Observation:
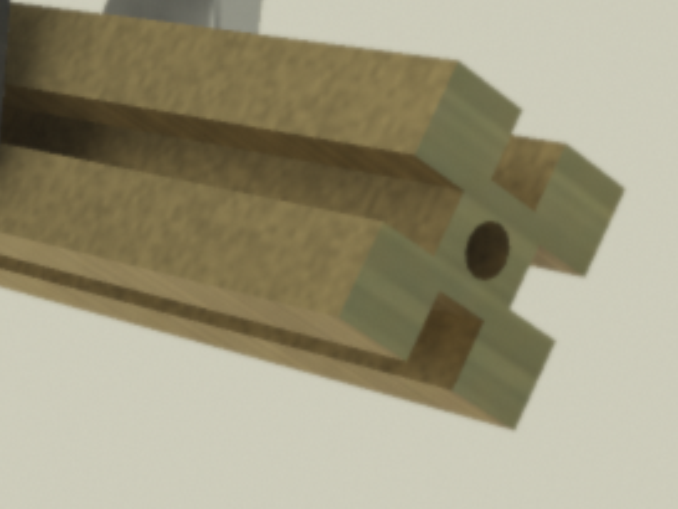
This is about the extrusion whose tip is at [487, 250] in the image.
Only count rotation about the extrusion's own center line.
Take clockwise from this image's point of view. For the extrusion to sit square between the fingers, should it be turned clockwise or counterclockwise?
counterclockwise

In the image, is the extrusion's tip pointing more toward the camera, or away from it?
toward

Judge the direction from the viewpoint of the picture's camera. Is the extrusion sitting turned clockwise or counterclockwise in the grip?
clockwise

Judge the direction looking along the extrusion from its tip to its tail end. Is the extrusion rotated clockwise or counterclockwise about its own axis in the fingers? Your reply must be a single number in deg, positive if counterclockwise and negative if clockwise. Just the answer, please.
-7
